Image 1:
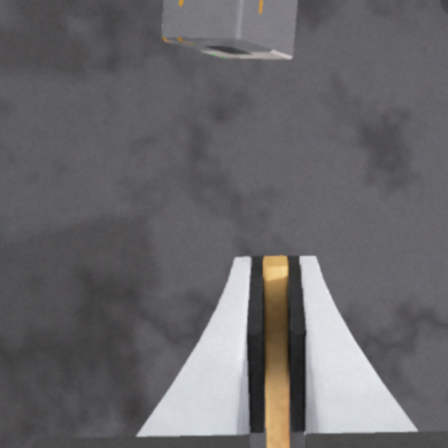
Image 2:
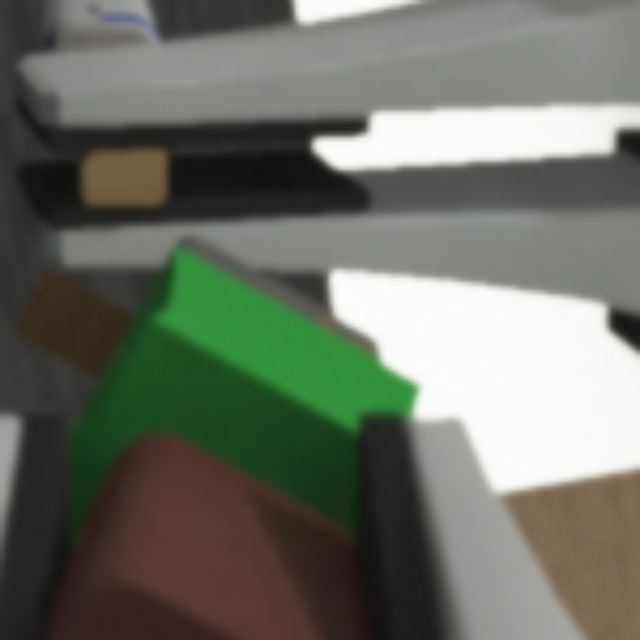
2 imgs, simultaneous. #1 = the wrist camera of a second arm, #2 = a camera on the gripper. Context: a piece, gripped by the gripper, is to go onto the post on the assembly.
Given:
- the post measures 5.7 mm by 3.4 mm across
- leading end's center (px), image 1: (229, 50)
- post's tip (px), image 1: (275, 261)
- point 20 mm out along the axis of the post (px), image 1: (273, 115)
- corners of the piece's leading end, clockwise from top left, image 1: (158, 40), (238, 41), (294, 60), (222, 58)
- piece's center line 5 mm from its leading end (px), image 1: (232, 6)
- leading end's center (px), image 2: (239, 367)
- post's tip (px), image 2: (124, 180)
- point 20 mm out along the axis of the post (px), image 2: (137, 249)
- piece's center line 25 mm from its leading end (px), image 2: (230, 462)
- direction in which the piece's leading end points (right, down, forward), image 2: [0.03, -0.22, 0.97]
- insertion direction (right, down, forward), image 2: [-0.07, -0.32, 0.95]
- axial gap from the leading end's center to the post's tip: 28 mm
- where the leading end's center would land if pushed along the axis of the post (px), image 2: (205, 253)
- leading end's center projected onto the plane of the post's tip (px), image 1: (236, 272)

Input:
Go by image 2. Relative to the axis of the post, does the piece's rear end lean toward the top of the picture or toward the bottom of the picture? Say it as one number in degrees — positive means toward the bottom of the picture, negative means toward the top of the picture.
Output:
-6

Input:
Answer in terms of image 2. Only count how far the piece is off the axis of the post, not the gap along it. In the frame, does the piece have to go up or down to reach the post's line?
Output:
It has to go up in the frame.

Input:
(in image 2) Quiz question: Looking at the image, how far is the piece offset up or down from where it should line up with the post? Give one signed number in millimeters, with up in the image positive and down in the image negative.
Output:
-5 mm

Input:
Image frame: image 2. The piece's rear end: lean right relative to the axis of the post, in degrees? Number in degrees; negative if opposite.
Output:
-6

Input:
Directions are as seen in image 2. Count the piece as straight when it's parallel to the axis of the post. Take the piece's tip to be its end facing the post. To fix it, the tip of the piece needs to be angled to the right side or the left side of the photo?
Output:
It needs to be angled to the left side.

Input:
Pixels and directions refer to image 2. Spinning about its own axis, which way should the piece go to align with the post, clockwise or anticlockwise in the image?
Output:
It should go anticlockwise.

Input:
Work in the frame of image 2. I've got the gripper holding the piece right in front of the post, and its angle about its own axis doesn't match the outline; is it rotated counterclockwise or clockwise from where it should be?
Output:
It's rotated 30° clockwise from where it should be.

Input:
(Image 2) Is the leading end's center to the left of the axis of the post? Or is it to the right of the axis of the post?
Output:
right

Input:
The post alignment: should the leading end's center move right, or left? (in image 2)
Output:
left

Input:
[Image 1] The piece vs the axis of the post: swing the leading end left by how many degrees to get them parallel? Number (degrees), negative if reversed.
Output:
-6

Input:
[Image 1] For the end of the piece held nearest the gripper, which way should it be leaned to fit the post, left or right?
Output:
left

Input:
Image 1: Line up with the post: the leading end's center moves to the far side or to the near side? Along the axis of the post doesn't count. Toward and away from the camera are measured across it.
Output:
far side

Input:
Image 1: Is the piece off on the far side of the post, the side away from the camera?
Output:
No
